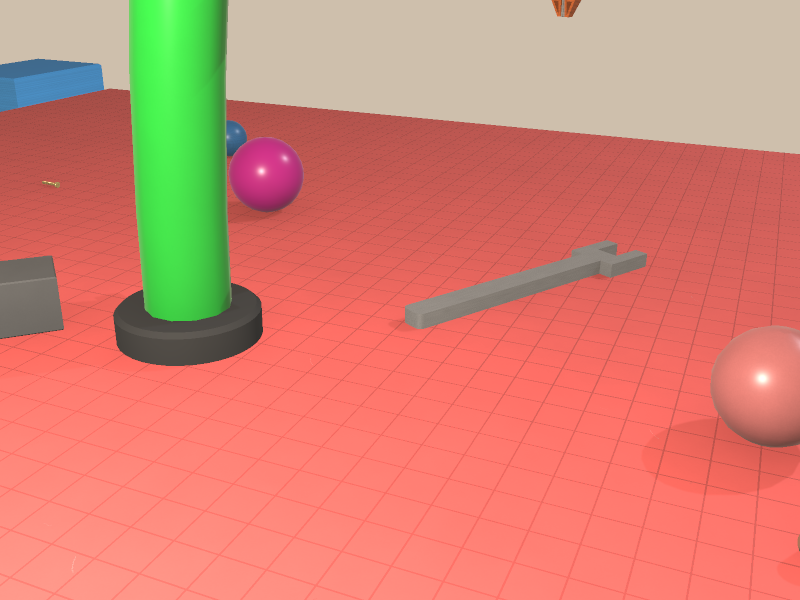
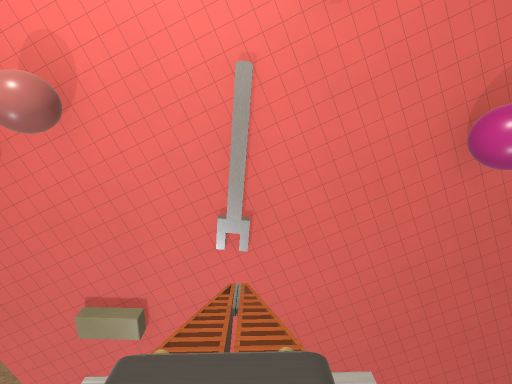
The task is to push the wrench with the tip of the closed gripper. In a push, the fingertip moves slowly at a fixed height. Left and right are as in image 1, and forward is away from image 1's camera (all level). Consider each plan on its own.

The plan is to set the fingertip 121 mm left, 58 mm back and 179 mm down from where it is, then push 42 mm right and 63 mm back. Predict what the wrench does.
It slides, and turns counterclockwise by about 15° (seen from above).

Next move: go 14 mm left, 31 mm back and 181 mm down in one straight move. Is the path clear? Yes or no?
No

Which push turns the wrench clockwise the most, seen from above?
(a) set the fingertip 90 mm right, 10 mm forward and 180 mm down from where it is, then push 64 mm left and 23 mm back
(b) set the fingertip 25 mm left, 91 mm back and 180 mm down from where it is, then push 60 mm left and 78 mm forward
(b)

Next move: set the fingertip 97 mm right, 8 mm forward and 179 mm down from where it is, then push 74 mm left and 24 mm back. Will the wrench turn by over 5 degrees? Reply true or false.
false

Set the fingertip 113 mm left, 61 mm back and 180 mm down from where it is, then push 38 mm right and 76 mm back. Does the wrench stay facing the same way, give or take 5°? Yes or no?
No

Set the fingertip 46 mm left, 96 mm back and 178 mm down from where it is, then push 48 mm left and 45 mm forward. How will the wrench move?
It slides, and turns clockwise by about 20° (seen from above).

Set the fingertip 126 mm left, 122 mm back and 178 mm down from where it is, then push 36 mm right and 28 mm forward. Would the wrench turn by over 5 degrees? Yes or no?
No

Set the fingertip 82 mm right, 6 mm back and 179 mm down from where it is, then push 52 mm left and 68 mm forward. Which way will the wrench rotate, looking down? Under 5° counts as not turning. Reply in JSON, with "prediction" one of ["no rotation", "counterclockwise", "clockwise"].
{"prediction": "counterclockwise"}

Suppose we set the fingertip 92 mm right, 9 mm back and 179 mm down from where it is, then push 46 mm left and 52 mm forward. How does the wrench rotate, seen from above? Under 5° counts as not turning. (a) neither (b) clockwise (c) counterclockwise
c

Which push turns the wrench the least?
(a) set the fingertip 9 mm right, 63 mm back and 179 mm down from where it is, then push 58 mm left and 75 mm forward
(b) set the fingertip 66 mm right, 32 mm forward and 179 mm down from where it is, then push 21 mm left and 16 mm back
(b)

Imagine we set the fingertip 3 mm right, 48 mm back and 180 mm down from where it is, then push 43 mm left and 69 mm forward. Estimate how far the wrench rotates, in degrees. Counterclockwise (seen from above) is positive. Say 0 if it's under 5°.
-33

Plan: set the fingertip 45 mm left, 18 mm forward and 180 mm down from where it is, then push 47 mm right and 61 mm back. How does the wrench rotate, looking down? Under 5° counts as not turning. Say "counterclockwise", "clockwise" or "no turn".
counterclockwise

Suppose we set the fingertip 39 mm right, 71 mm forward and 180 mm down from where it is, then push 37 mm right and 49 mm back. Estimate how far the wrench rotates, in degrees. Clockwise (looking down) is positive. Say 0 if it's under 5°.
16

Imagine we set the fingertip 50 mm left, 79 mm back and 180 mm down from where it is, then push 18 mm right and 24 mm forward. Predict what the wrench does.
It slides along with almost no turn.
